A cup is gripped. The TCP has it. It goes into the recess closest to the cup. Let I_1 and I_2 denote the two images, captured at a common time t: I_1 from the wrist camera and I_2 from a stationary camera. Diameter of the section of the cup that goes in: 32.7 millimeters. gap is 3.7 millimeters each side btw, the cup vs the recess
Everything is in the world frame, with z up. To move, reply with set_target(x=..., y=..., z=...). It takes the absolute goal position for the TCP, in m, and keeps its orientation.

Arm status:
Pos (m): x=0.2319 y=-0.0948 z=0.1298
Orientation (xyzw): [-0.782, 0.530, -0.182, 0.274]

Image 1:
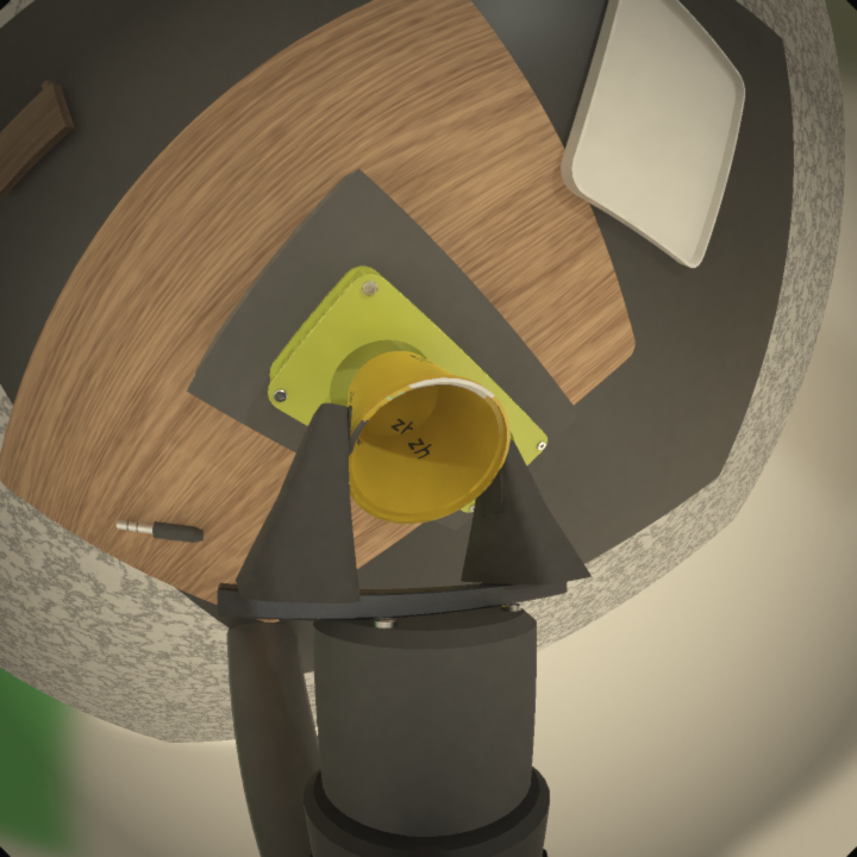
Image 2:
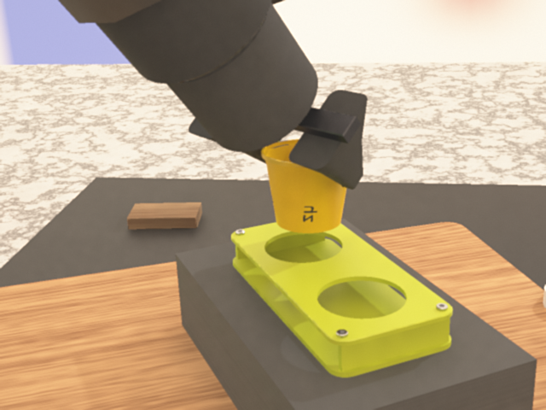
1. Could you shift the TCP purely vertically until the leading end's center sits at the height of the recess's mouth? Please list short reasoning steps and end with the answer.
Now at x=0.2319 y=-0.0948 z=0.1298
Move by x=0.0000 y=0.0000 z=-0.0121
x: 0.2319 + 0.0000 = 0.2319
y: -0.0948 + 0.0000 = -0.0948
z: 0.1298 - 0.0121 = 0.1177
=> set_target(x=0.2319, y=-0.0948, z=0.1177)
